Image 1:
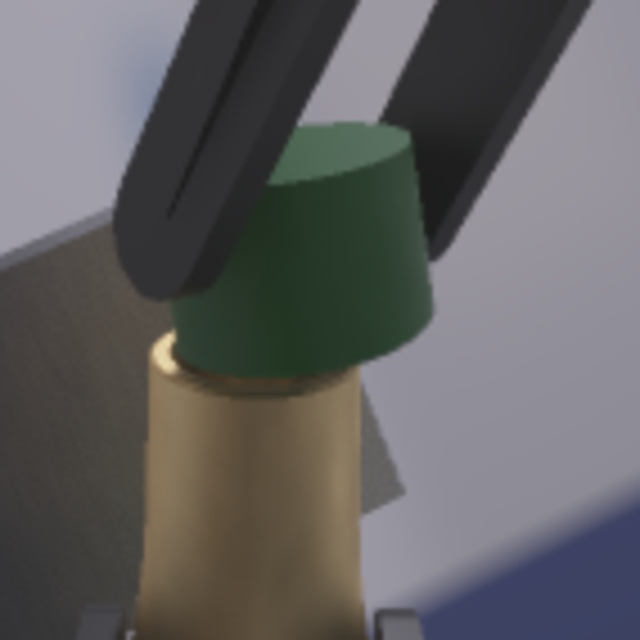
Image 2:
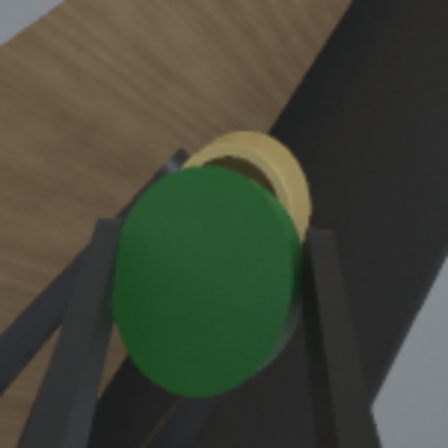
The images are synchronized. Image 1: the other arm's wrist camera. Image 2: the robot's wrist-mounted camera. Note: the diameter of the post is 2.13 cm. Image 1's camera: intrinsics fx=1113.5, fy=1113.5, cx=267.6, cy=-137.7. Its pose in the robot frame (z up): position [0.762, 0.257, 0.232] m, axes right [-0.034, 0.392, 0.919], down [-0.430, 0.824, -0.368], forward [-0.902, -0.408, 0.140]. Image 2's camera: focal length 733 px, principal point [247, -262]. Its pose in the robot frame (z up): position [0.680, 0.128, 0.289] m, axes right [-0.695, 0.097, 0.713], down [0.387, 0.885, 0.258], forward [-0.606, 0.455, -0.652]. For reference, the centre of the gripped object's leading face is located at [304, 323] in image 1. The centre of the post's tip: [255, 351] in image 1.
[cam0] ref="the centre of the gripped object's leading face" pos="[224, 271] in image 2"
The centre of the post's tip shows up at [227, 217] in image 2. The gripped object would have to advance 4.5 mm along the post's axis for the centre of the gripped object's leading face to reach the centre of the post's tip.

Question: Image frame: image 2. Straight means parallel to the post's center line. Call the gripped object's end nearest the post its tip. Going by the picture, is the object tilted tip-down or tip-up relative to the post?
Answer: tip-down
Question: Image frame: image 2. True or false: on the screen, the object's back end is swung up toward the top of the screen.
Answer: True
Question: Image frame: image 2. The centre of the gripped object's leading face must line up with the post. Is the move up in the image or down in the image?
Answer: up
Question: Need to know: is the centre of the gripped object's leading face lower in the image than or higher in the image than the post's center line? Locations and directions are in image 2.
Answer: lower
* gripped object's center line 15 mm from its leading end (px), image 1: [283, 167]
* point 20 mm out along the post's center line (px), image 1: [259, 149]
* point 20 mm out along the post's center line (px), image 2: [216, 225]
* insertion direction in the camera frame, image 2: [0.06, 0.50, 0.86]
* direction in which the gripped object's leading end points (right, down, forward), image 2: [0.18, 0.57, 0.80]
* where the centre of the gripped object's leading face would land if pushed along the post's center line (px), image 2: [227, 268]
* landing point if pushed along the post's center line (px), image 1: [303, 370]
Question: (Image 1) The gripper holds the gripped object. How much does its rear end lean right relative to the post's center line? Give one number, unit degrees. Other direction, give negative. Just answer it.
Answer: -9
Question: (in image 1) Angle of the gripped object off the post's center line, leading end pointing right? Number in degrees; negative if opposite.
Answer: 9
